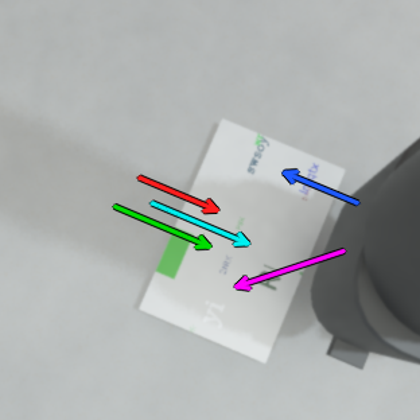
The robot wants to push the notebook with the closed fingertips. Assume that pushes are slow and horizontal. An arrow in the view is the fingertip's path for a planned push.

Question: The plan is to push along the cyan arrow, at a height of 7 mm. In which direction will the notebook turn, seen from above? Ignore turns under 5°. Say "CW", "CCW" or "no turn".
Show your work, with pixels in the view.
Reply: The push goes from [152, 203] to [247, 243].
In the view, it goes mostly right.
The center of mass is at [242, 240].
The push's line passes through the center of mass.
Pushing right, through the center of mass, slides it with almost no turn.
Answer: no turn
